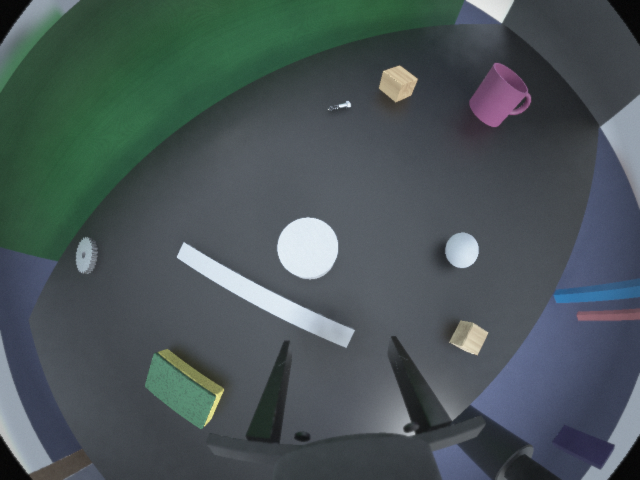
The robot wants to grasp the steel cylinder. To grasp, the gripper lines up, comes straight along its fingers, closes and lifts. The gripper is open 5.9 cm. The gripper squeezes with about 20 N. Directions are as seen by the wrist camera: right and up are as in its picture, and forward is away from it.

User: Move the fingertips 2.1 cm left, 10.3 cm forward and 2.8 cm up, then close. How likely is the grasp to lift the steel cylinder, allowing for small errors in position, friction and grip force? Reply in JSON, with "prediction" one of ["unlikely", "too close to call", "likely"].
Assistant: {"prediction": "unlikely"}

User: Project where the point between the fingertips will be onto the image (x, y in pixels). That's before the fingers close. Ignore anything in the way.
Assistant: (311, 277)

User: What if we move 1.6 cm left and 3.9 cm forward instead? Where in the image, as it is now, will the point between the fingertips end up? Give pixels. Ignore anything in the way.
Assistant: (314, 326)

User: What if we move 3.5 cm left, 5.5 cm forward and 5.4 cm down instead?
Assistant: (294, 373)

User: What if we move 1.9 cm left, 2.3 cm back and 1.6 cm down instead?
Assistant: (307, 392)

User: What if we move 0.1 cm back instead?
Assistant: (340, 349)

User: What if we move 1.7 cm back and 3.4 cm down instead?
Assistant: (340, 408)

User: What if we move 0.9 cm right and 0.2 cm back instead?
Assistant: (356, 349)

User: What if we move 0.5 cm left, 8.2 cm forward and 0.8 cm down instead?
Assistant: (327, 317)

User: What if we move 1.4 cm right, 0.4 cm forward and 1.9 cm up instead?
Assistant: (364, 317)
